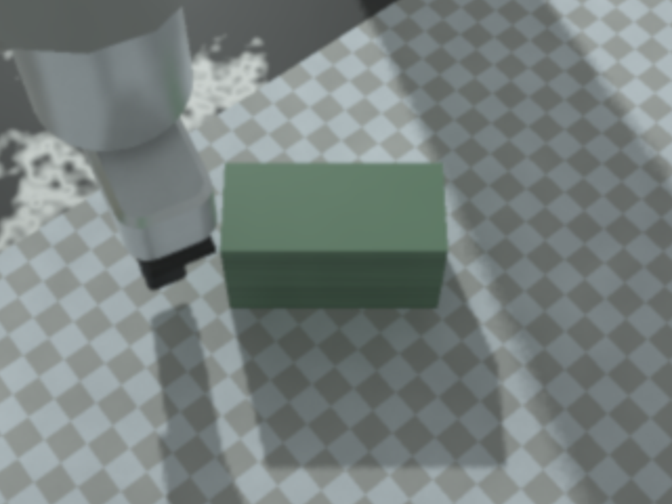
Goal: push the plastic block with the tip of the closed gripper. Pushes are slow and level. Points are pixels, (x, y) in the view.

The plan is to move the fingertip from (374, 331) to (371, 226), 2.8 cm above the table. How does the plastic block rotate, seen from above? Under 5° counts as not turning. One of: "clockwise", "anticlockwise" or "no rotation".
anticlockwise
